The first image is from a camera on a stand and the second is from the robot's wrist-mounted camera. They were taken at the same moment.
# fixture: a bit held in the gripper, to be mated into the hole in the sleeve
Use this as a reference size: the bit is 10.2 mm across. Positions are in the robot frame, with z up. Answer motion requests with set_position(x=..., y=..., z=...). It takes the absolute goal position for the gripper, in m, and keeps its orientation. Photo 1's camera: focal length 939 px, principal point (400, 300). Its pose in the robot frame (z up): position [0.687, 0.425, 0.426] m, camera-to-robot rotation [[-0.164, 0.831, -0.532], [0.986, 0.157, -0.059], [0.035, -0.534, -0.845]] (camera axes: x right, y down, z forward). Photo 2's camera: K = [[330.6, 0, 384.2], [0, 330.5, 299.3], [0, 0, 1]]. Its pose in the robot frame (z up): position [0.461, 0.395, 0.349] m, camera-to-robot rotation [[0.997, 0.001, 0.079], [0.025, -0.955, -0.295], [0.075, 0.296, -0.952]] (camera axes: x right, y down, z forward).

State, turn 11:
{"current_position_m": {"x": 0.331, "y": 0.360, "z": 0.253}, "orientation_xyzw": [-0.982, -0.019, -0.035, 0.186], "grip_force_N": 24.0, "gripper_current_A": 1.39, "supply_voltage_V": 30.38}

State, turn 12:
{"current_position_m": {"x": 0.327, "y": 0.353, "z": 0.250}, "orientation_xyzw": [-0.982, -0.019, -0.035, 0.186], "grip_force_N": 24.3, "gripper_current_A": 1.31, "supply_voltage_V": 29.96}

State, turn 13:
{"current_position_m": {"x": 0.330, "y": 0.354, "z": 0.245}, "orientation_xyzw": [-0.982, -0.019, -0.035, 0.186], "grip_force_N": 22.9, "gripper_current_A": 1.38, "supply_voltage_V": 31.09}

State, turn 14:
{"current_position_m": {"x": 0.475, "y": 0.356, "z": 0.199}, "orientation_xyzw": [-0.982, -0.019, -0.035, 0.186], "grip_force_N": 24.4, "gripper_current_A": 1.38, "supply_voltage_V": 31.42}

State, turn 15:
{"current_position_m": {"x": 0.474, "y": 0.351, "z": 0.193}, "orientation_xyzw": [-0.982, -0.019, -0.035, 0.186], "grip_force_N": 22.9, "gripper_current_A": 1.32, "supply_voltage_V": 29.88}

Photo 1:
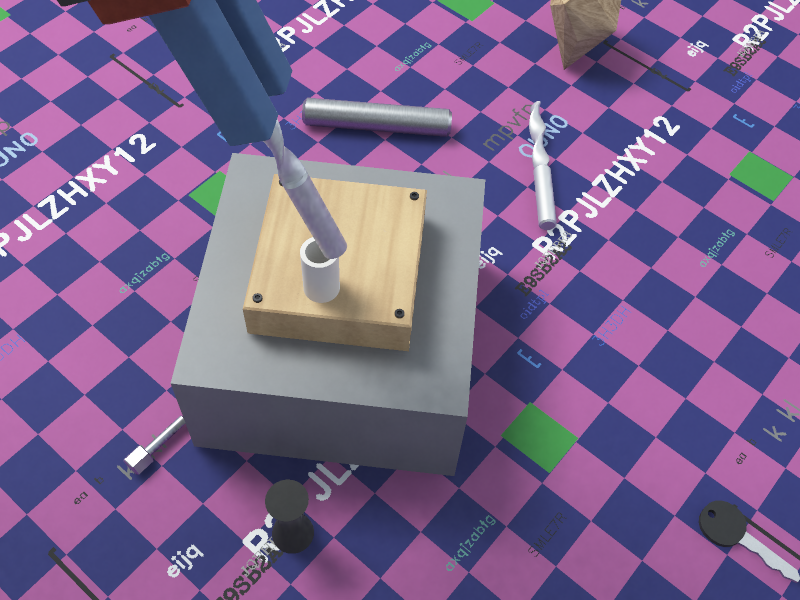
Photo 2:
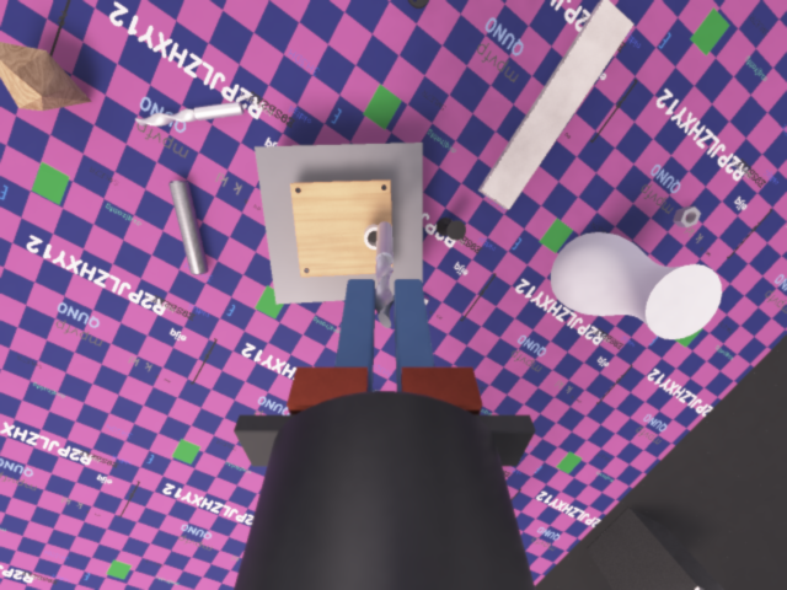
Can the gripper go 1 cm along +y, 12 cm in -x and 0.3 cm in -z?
set_position(x=0.354, y=0.361, z=0.190)
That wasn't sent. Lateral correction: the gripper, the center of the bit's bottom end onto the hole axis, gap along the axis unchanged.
set_position(x=0.468, y=0.343, z=0.193)
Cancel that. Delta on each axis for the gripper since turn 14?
{"x": -0.001, "y": -0.005, "z": -0.006}
